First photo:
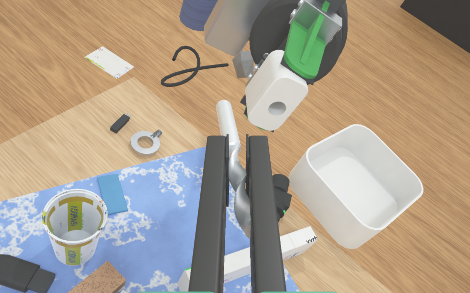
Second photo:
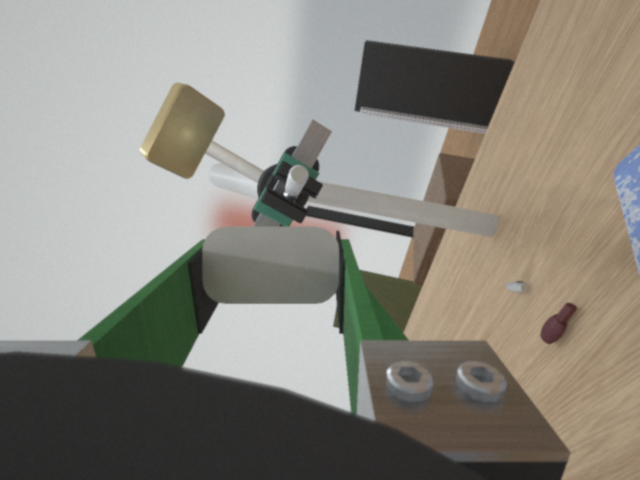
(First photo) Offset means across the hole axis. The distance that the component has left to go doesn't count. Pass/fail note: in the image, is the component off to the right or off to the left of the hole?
Off to the left
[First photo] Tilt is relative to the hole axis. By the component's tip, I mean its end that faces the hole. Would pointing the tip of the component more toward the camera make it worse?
No
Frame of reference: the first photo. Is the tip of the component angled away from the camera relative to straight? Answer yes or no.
yes
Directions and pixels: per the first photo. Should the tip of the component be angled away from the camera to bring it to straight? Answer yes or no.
no
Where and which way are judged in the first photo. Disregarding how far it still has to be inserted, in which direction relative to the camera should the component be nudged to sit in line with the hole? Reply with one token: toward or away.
away
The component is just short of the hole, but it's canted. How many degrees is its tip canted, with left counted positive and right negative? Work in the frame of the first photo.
+6°
